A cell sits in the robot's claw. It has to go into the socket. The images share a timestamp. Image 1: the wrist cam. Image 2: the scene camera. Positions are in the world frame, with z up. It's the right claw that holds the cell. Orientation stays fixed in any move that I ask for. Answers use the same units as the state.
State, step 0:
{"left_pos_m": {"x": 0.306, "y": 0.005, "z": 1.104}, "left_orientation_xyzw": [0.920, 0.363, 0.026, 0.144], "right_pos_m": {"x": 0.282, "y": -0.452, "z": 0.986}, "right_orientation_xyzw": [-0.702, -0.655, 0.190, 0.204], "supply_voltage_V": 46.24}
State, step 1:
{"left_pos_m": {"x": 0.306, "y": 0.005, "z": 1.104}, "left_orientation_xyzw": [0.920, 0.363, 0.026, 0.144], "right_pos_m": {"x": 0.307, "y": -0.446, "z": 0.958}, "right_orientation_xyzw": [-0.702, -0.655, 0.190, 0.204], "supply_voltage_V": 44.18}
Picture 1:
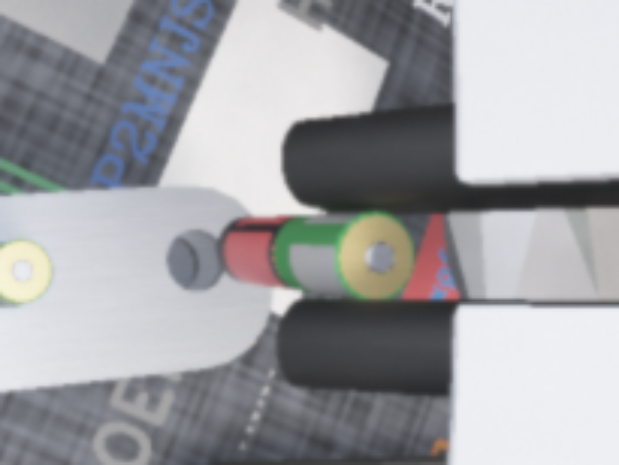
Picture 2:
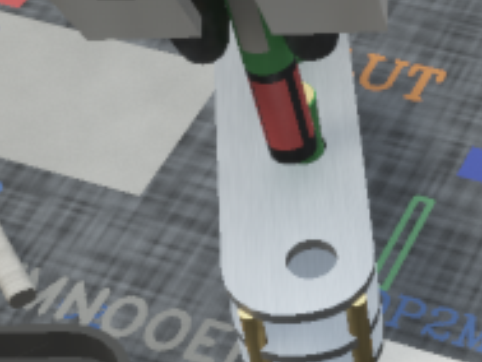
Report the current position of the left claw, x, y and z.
{"x": 0.306, "y": 0.005, "z": 1.104}
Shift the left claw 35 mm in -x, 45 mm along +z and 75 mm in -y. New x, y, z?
{"x": 0.271, "y": -0.070, "z": 1.149}
